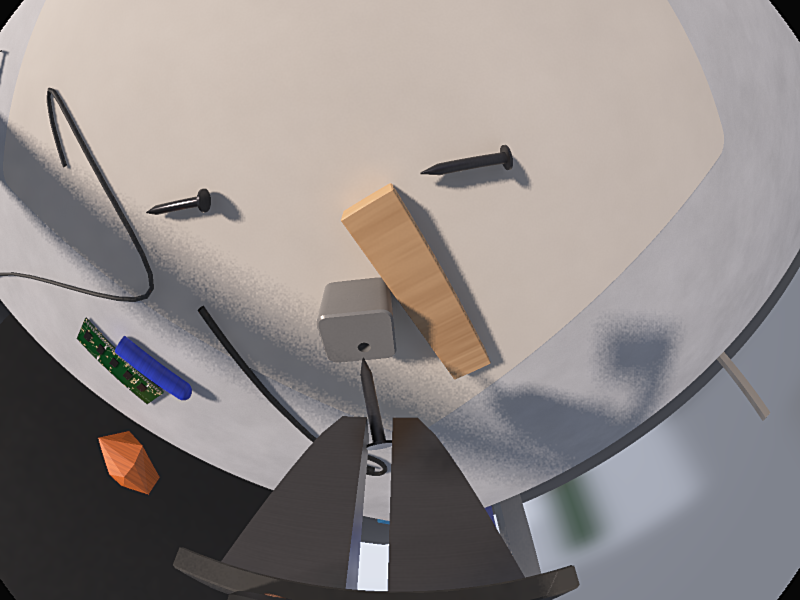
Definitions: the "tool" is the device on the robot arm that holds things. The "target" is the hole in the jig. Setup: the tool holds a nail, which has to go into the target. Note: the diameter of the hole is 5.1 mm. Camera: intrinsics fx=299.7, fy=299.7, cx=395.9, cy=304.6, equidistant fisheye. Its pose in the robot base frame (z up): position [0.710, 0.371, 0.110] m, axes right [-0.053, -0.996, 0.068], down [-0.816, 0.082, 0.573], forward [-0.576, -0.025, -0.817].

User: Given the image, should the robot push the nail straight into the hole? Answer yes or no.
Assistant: No. Swing the nail's back end 10.0 degrees left and 17.2 degrees closer to the camera, pivoting on its tip. Move the nail 2.6 mm farther from the camera. Then push it straight in.

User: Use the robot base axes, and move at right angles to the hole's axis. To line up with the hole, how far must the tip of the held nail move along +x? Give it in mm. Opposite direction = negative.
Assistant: -2.6

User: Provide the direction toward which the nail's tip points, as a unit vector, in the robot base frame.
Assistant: [0.31, 0.13, -0.94]

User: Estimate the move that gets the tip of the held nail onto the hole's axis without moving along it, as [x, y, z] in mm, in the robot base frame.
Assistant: [-2.6, 0.1, 0.0]

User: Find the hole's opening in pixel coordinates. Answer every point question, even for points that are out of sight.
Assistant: [364, 347]

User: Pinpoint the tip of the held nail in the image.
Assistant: [363, 358]

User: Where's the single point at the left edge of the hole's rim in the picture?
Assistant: [357, 347]

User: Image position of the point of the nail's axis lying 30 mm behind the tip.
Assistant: [378, 438]

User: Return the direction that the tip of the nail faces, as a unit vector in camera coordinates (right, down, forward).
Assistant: [-0.21, -0.78, 0.59]

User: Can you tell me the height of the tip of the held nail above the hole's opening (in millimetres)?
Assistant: 8.4 mm

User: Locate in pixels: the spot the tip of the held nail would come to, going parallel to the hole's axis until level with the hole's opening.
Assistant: [363, 342]
